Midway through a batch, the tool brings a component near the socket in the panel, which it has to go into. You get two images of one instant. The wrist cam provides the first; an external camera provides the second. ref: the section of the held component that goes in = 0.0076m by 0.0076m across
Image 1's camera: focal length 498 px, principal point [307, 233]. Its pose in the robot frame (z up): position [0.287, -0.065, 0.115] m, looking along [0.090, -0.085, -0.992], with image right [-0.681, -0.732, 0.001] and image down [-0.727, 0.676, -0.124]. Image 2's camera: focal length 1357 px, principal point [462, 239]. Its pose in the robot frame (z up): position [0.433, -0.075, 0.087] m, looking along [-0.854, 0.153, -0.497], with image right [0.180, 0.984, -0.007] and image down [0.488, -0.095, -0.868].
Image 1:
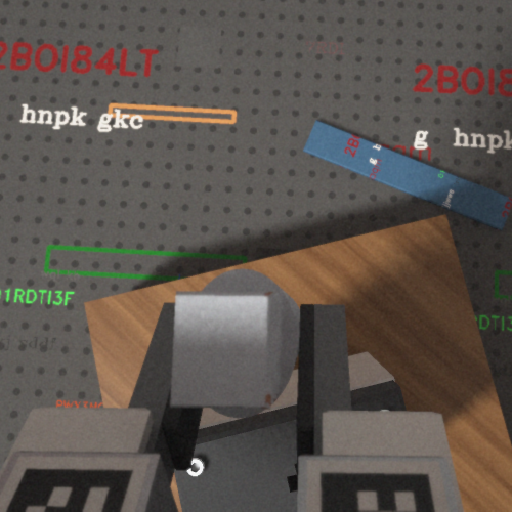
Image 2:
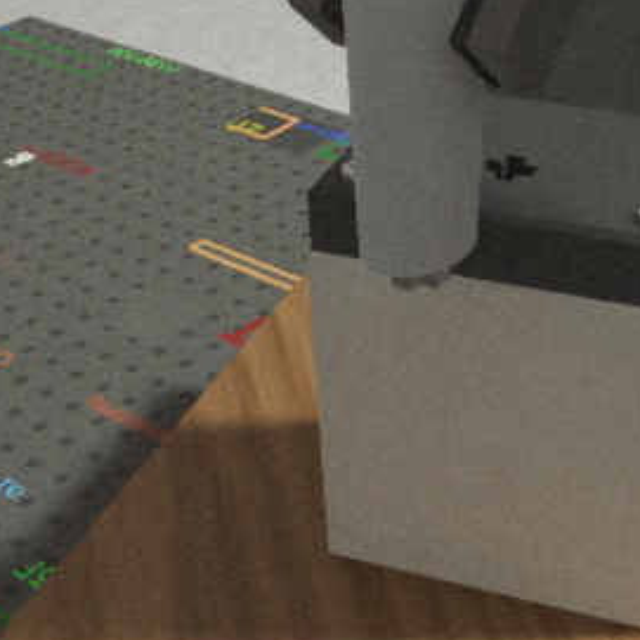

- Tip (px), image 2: [418, 275]
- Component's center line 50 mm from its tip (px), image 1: [238, 342]
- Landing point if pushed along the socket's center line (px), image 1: [276, 327]
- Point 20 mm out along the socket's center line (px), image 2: [510, 39]
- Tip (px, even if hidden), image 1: [276, 327]
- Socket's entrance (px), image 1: [306, 480]
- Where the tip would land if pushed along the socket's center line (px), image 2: [418, 283]

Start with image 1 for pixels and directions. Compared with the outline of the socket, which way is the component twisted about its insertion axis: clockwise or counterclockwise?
It's twisted clockwise.

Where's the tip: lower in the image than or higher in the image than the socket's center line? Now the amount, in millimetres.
Higher, 34.0 mm

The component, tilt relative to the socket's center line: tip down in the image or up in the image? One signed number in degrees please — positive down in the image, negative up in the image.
1.4

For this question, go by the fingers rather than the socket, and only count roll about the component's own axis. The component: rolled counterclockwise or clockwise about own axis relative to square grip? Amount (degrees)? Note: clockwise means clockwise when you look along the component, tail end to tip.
0.0°

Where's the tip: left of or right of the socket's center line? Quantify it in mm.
Left, 7.0 mm

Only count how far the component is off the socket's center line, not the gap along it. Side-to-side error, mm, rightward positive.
-7.0 mm
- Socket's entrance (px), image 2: [508, 167]
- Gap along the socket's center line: 1.2 mm
